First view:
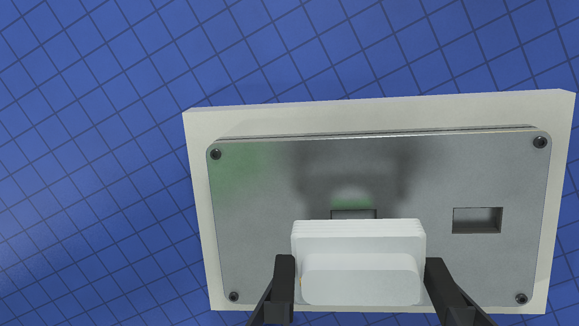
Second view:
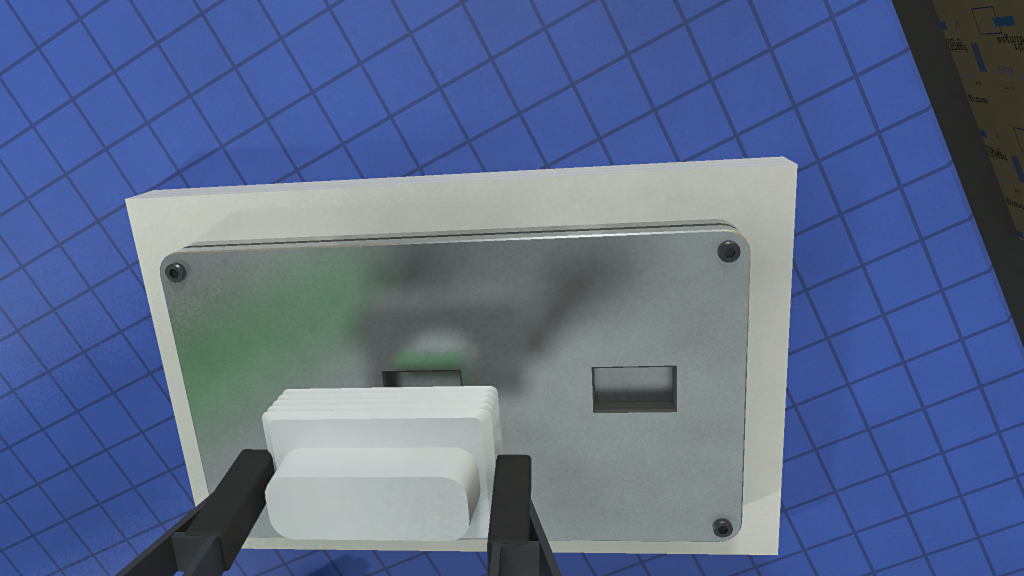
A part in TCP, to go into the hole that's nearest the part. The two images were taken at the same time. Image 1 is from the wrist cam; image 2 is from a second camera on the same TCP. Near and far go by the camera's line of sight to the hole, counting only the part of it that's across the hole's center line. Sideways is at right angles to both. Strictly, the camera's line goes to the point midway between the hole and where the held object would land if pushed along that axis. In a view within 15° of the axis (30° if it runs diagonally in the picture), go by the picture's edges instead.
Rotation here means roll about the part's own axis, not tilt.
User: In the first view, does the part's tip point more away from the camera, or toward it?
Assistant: Away

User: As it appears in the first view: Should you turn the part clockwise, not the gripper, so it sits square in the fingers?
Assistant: Yes

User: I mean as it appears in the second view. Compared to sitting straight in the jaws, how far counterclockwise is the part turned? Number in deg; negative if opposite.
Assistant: 4

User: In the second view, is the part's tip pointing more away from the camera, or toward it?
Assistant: Away

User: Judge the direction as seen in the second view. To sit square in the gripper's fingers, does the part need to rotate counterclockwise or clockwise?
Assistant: Clockwise
